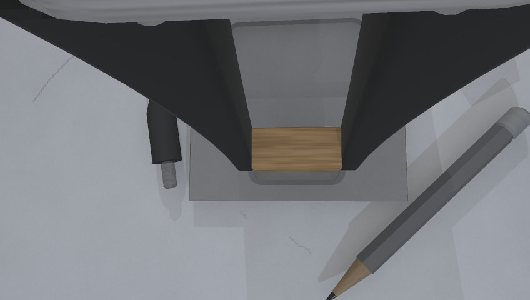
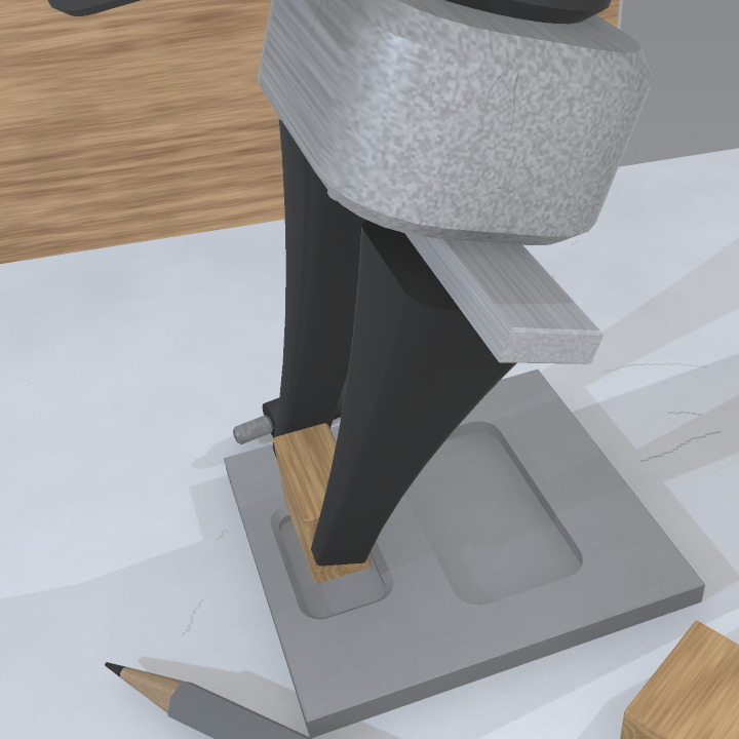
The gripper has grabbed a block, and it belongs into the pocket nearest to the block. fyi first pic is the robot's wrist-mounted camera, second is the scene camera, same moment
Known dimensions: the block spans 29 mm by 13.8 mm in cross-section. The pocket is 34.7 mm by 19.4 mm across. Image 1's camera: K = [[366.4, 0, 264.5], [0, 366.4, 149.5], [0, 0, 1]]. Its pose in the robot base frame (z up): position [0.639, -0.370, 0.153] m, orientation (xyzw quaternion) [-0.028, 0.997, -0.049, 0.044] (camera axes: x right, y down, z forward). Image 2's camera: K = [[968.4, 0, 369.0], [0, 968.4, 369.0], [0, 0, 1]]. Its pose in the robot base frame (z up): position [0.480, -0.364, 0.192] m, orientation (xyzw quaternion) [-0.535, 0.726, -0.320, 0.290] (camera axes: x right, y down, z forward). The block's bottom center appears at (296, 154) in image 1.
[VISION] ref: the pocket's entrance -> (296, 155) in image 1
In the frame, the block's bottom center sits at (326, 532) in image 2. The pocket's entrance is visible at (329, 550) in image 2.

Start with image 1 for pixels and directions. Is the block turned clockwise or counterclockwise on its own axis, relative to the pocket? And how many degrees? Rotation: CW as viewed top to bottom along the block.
0.0°
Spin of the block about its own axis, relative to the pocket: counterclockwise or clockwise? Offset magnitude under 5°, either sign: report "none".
none
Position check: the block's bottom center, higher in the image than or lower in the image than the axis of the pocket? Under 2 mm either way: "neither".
neither
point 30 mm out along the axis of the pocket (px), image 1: (296, 147)
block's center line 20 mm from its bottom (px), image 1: (296, 148)
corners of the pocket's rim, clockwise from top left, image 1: (253, 132), (339, 131), (340, 180), (253, 180)
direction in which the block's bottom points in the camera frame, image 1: [0.09, 0.10, 0.99]
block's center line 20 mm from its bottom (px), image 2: (317, 474)
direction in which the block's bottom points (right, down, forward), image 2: [0.08, 0.78, 0.63]
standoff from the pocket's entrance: 6.8 mm
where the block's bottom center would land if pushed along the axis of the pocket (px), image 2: (329, 550)
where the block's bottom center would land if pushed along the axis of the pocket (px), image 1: (296, 155)
